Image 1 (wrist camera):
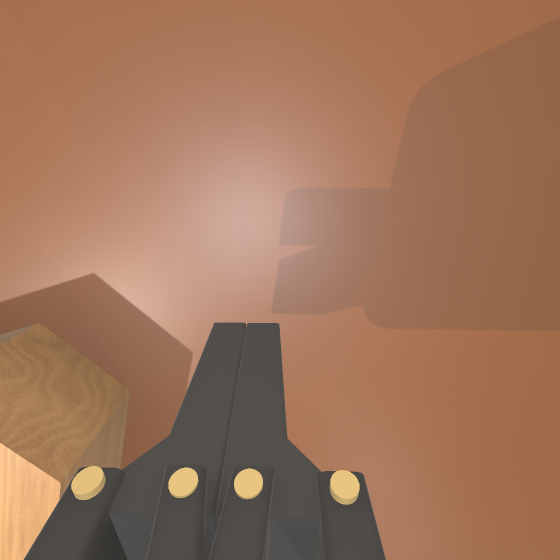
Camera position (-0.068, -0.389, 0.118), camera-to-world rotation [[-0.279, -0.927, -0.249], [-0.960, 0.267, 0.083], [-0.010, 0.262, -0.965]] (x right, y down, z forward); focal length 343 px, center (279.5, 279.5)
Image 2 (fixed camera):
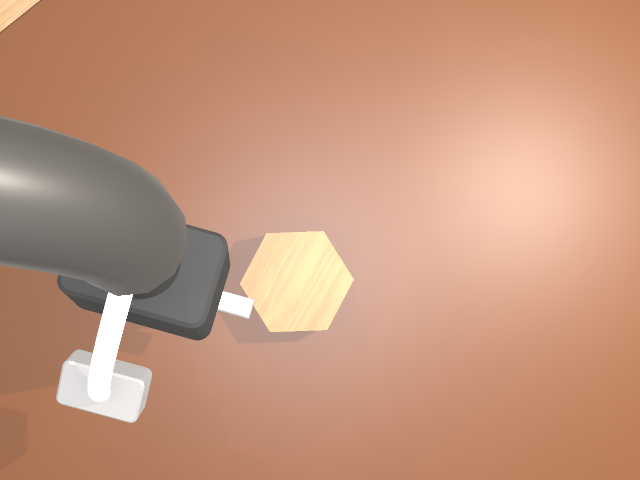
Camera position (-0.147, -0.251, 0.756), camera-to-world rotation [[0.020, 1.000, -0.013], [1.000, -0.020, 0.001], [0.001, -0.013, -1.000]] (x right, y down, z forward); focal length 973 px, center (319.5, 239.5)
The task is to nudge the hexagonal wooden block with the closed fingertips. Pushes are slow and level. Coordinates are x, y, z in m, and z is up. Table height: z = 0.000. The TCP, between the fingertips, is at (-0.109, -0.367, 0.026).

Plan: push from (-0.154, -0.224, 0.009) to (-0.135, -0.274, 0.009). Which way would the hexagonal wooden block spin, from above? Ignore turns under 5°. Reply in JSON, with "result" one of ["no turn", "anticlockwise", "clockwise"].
{"result": "anticlockwise"}
